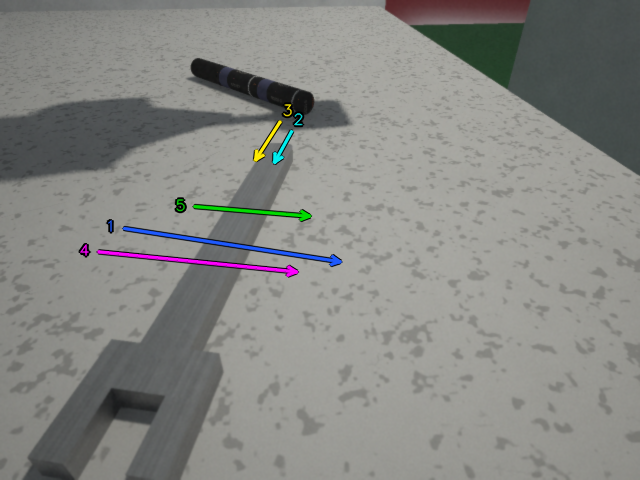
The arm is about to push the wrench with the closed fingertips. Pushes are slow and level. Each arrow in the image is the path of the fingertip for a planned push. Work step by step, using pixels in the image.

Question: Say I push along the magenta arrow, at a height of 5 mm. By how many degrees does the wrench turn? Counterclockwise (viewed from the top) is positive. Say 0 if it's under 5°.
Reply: Center of mass: (222, 256)
Path: (98, 251) to (296, 271)
Looking along the push, its line passes 5 mm right of the center of mass.
Pushing on the right turns it counterclockwise.
Answer: 19
